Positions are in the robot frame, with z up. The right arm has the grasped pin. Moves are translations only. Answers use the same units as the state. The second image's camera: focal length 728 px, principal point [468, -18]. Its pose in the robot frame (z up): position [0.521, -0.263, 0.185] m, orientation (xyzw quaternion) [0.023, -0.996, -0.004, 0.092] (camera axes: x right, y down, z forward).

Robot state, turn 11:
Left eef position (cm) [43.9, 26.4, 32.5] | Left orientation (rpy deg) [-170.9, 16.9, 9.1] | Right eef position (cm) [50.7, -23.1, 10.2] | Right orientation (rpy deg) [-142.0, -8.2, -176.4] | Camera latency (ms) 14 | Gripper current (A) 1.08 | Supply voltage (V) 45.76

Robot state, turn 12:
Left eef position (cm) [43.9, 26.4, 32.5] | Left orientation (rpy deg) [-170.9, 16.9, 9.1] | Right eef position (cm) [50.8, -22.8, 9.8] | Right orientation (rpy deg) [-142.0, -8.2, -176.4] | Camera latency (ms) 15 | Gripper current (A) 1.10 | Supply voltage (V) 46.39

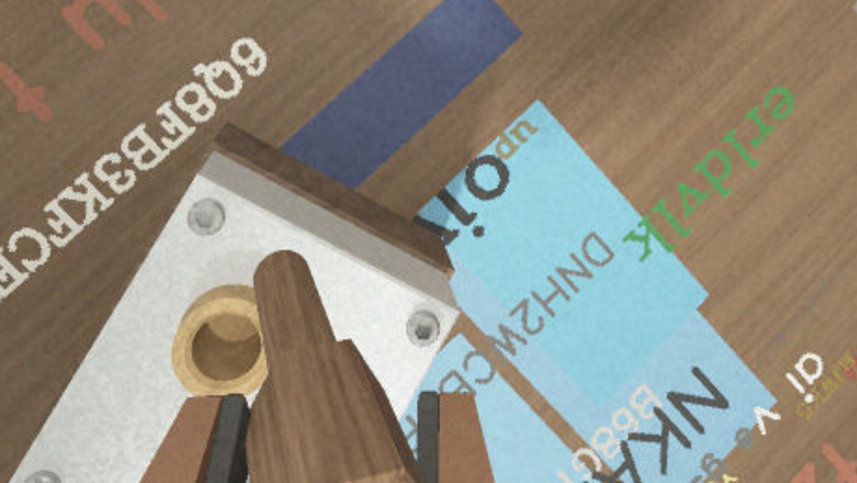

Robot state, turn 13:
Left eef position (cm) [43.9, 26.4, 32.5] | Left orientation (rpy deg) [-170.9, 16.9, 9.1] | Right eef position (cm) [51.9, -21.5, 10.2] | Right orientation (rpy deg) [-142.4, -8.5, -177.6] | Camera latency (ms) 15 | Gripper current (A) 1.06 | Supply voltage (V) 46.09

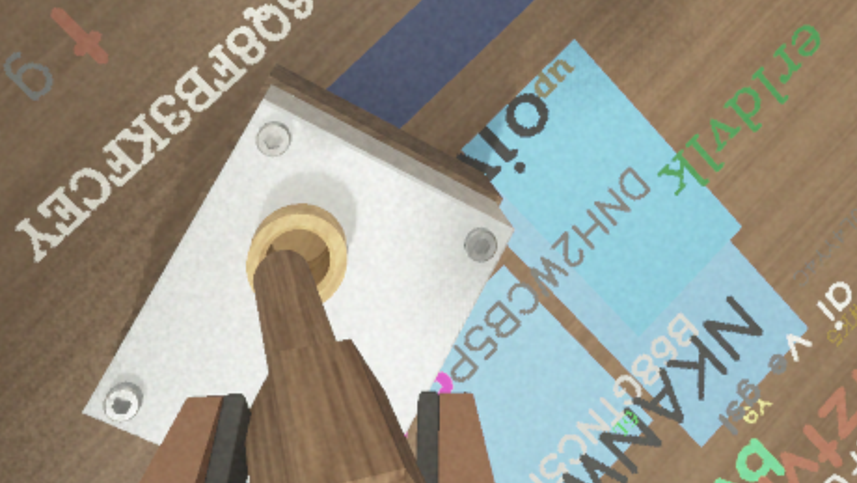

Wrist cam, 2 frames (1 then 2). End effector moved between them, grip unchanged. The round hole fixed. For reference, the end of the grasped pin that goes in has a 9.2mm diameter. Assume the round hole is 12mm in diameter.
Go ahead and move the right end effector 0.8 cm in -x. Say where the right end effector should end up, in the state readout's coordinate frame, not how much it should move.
[51.1, -21.5, 10.2]
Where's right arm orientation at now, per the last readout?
[-142.4, -8.5, -177.6]
